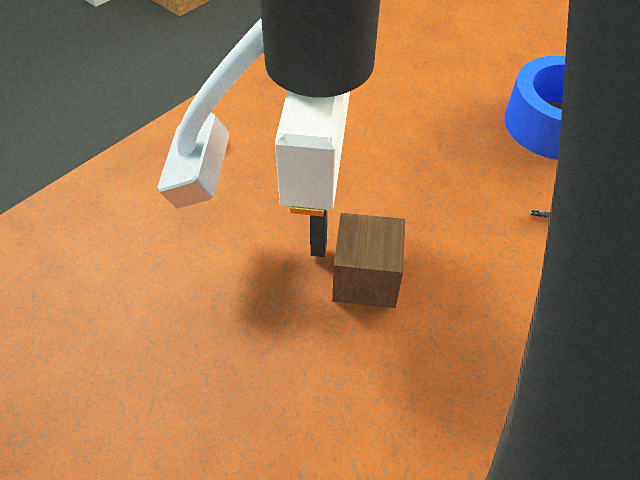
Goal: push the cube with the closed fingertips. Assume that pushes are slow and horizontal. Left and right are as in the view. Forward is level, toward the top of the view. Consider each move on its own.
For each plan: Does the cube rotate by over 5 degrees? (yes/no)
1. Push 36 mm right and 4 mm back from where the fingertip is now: yes
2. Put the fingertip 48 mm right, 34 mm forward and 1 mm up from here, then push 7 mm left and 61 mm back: no
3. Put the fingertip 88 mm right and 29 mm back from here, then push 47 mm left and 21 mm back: yes
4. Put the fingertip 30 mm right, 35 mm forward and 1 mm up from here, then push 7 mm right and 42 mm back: no
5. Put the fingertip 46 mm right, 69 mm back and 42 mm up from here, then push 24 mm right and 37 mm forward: yes
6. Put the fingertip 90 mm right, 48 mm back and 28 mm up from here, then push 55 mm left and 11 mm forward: yes
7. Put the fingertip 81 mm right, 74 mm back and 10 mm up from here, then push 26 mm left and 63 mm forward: yes
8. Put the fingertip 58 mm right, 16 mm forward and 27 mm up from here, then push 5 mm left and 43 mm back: yes
